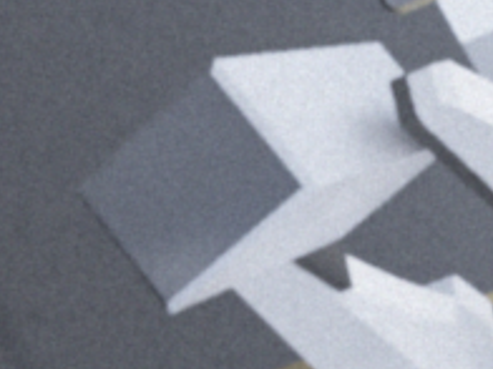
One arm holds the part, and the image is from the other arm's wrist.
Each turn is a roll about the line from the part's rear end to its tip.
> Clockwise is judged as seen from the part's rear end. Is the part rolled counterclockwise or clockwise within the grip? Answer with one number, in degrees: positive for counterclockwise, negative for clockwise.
-18
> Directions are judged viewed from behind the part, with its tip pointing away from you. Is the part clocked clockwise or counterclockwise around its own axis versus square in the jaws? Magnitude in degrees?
clockwise, 18 deg
